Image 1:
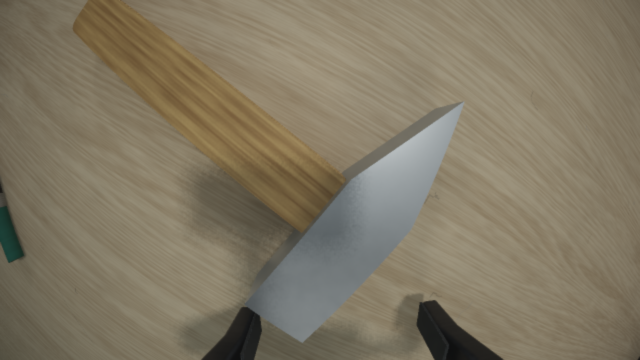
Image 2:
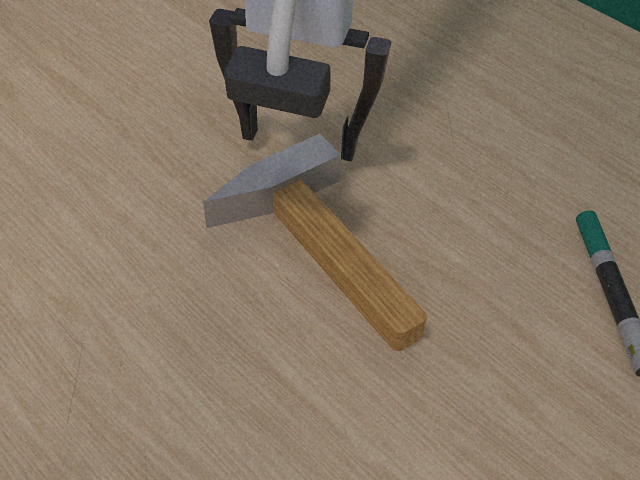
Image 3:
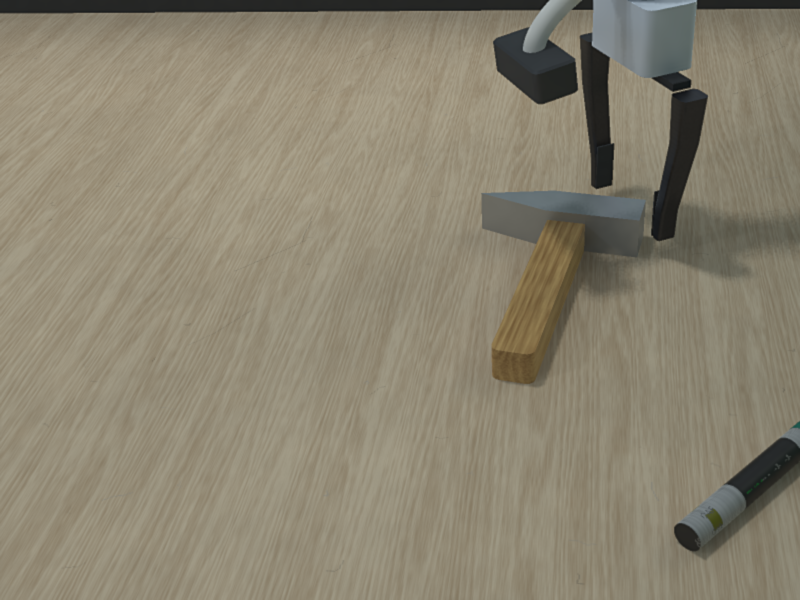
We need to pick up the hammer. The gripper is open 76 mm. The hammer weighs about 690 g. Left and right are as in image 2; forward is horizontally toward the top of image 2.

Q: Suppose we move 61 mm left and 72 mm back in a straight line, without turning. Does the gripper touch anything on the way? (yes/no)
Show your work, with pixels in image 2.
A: Path of the gripper's tip: (298, 144) to (218, 206)
Height above the table: 14 mm to 14 mm
After 9 mm, a finger hits the hammer at (335, 150).
Answer: yes
